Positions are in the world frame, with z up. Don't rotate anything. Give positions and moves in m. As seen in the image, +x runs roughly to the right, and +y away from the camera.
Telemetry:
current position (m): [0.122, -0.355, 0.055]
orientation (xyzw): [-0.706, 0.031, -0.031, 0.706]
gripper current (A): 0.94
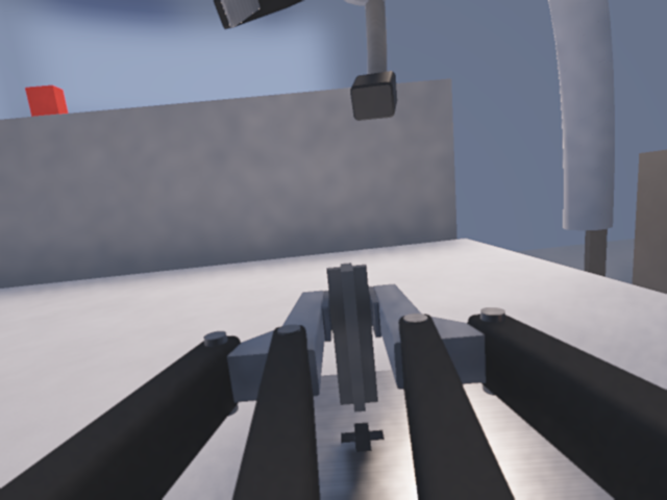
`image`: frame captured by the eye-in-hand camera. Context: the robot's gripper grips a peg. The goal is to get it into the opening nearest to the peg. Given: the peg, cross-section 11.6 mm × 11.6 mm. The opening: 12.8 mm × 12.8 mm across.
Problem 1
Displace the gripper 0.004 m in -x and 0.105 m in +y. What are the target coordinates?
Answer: [0.118, -0.250, 0.055]
